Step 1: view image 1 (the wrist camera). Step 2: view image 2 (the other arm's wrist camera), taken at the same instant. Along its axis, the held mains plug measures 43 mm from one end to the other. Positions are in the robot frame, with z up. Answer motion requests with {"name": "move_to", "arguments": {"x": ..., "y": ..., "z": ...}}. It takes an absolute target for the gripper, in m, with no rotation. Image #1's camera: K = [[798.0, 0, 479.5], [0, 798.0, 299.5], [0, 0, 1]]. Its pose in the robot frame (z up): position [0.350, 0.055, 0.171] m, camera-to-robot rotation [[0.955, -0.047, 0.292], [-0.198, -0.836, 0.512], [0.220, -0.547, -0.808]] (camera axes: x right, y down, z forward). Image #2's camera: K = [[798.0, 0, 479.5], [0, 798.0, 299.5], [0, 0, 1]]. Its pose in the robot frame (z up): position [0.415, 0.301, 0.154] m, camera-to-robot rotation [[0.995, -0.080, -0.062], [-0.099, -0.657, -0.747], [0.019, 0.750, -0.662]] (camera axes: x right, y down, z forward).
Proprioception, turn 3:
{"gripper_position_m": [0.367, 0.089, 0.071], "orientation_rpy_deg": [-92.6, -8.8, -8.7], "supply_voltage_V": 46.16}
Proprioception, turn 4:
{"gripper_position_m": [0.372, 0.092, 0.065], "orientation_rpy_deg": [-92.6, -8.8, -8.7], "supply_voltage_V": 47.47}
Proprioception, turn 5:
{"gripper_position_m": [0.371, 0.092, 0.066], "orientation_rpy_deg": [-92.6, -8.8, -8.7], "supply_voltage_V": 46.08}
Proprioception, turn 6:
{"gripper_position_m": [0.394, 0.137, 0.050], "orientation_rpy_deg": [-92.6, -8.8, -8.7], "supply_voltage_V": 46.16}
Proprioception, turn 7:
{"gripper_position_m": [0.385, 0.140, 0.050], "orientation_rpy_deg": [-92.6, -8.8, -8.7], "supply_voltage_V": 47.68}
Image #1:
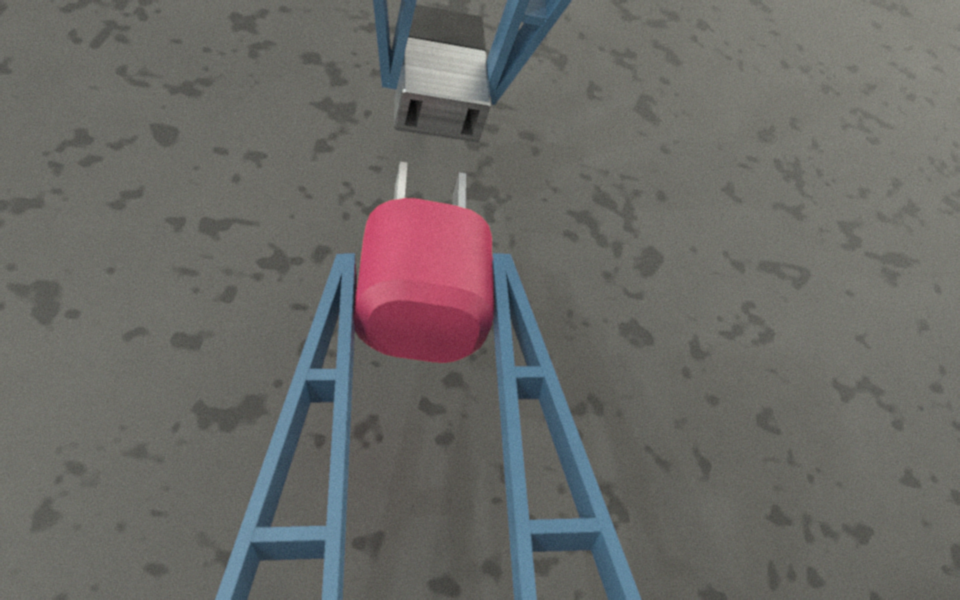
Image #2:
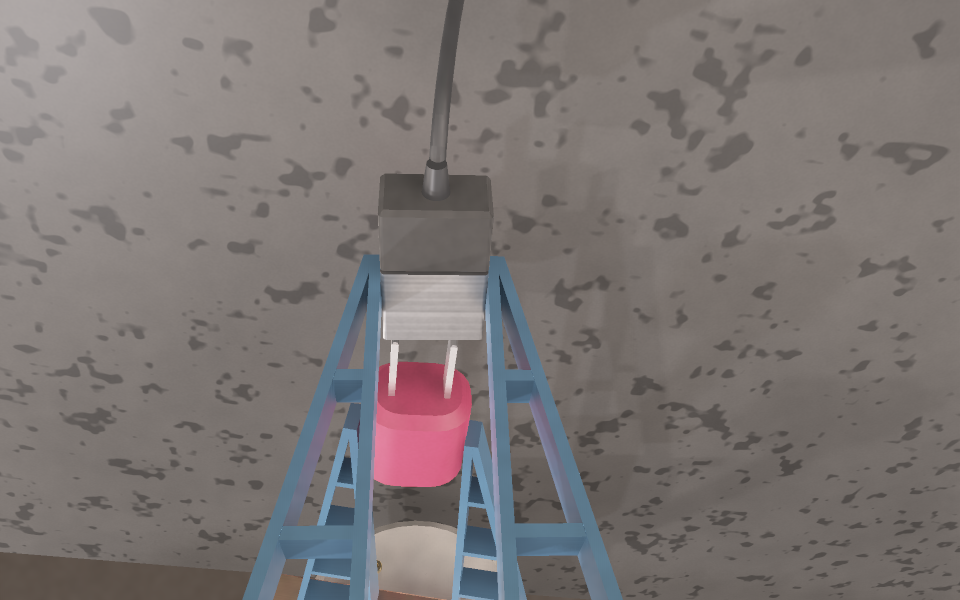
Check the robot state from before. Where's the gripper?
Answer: [0.385, 0.140, 0.050]
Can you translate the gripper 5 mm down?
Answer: {"name": "move_to", "arguments": {"x": 0.385, "y": 0.140, "z": 0.045}}
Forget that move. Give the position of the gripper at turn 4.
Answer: [0.372, 0.092, 0.065]
